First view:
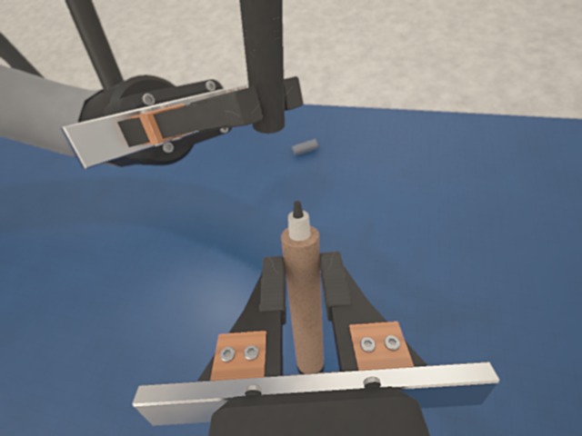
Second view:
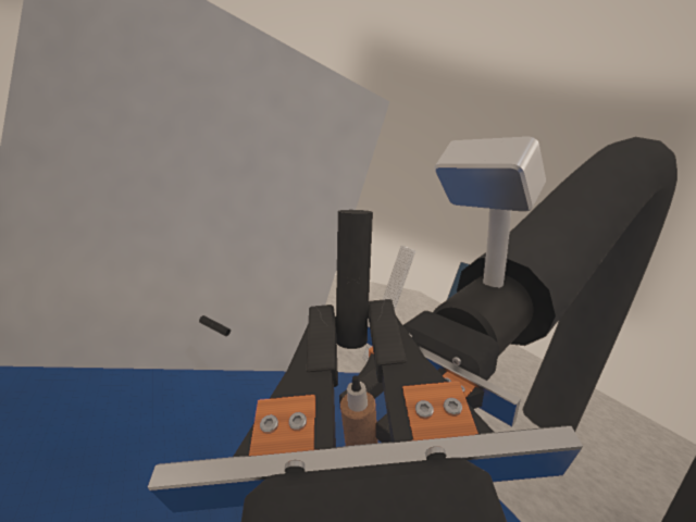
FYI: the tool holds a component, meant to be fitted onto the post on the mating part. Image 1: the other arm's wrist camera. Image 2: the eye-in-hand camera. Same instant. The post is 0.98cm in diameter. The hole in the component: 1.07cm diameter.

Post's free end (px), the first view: (297, 202)
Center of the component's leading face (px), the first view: (268, 125)
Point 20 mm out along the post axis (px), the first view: (293, 158)
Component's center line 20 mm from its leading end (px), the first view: (265, 72)
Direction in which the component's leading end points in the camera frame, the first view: [0.00, 0.70, 0.71]
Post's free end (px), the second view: (355, 377)
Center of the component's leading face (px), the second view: (351, 341)
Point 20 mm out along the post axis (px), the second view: (352, 344)
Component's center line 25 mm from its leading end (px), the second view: (353, 281)
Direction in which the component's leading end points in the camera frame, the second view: [-0.03, 0.97, 0.25]
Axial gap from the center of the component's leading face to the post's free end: 31.0 mm
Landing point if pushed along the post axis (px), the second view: (356, 397)
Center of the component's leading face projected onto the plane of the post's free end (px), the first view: (277, 195)
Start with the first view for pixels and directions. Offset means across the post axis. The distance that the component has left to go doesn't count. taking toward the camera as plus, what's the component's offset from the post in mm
-8.3 mm
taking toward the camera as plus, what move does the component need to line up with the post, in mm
+8.3 mm
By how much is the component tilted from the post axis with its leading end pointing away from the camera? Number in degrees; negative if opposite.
13
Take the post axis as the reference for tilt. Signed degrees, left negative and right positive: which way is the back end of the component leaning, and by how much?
+4°
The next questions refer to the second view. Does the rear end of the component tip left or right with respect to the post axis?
Right
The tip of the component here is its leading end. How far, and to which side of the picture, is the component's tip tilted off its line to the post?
7° to the left
